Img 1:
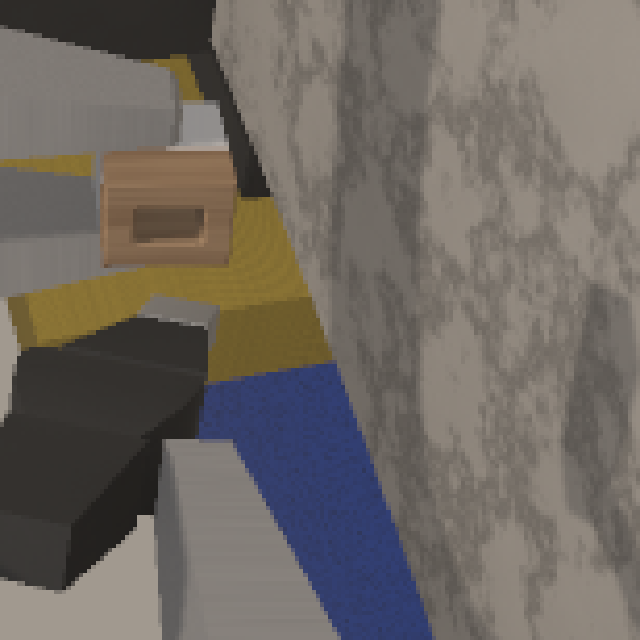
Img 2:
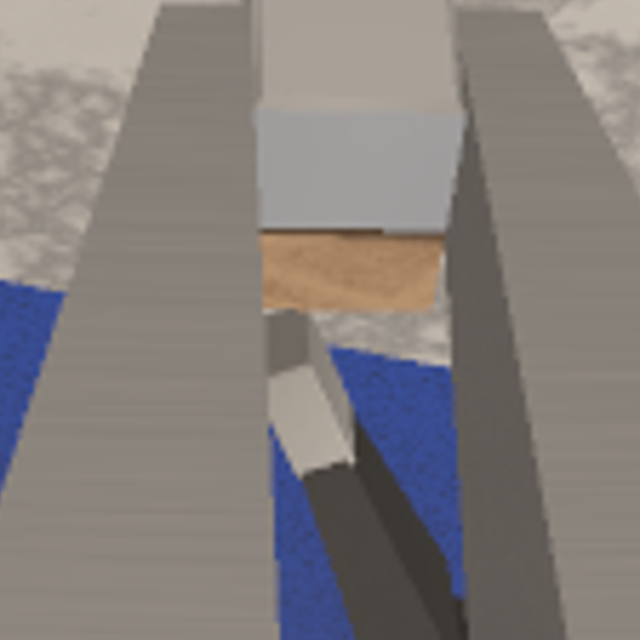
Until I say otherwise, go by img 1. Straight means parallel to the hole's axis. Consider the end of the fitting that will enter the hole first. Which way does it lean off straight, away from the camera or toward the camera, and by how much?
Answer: Away from the camera, 26.8°
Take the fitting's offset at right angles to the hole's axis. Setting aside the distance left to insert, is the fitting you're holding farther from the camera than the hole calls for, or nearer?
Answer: Farther
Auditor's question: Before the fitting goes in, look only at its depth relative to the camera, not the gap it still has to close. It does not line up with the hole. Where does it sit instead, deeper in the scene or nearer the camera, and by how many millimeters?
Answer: Deeper in the scene, 3.1 mm
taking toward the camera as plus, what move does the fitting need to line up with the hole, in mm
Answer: +3.1 mm
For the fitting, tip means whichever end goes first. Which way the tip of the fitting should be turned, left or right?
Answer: It should be turned to the left.
